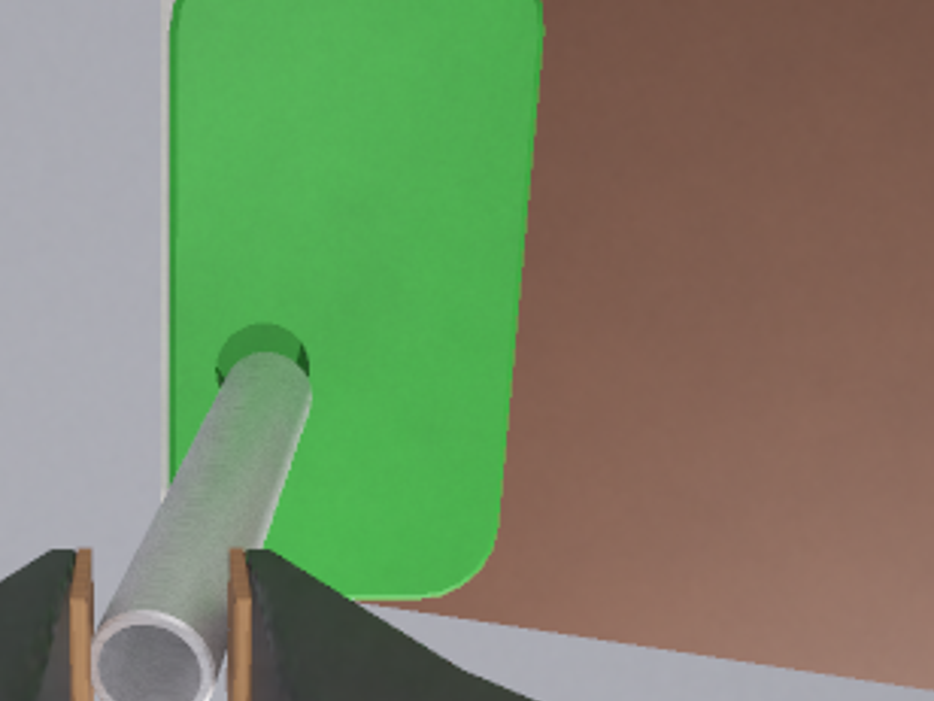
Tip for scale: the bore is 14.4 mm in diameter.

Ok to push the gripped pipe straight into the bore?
Not yet. Tilt the gripped pipe's back end 12° right and 5° up in the image, pivoting on its leading end. Shift the gripped pipe 0.001 m up in the image. Then slide it straight in.
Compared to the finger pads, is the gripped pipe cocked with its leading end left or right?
Right
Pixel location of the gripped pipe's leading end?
(267, 395)
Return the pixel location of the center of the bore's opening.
(262, 369)
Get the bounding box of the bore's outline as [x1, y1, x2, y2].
[216, 323, 309, 415]
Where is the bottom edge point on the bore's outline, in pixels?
(261, 415)
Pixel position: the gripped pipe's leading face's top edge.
(267, 352)
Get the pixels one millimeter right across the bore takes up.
6.5
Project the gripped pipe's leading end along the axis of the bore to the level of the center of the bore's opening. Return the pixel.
(262, 376)
